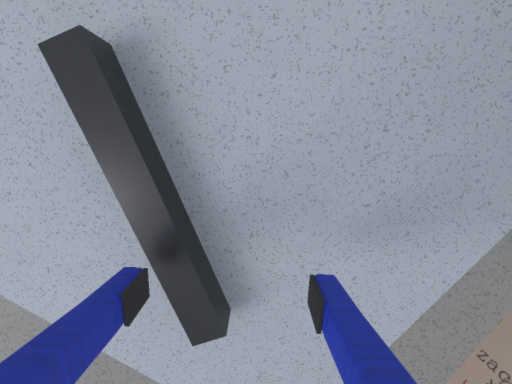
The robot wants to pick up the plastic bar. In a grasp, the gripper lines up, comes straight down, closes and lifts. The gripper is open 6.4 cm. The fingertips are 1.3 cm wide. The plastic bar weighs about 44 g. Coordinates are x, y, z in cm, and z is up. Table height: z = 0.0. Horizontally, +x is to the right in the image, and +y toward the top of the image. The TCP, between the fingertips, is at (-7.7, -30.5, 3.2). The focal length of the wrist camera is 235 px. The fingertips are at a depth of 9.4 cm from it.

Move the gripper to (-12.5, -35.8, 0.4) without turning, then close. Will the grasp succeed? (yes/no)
no
